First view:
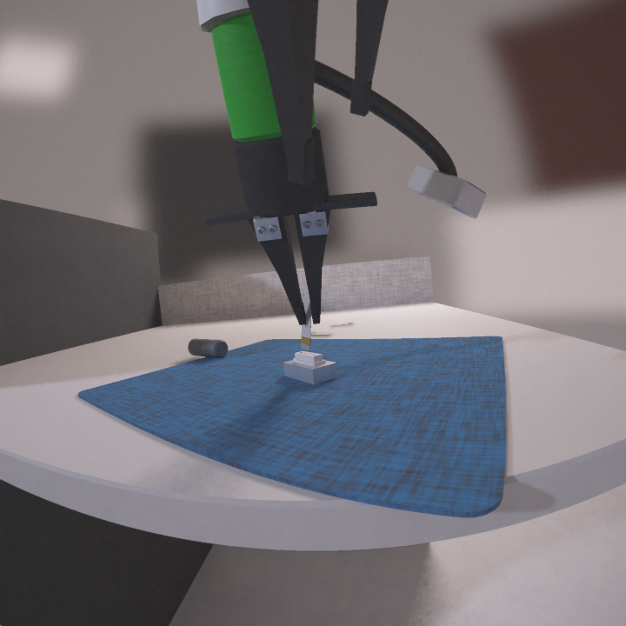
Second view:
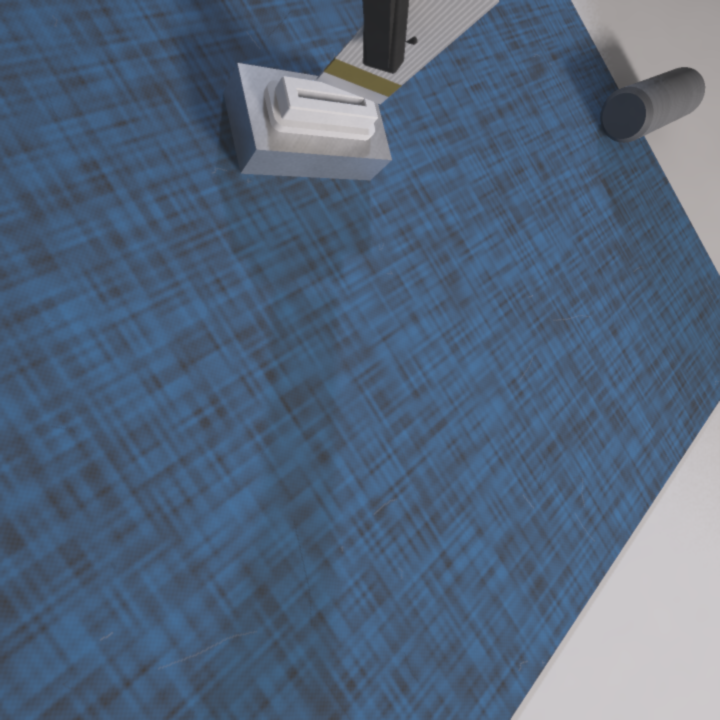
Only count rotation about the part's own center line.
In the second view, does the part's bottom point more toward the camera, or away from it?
Away
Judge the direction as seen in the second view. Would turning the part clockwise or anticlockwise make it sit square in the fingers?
Clockwise
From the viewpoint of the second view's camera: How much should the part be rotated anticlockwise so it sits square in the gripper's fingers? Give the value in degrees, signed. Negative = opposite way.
-32
